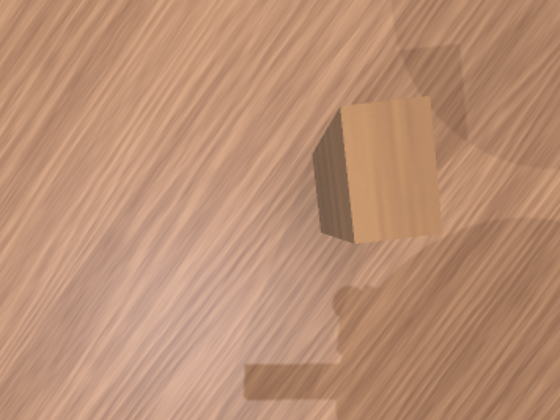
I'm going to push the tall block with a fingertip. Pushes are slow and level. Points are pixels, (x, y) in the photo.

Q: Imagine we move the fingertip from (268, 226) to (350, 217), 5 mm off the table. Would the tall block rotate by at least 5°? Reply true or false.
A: true
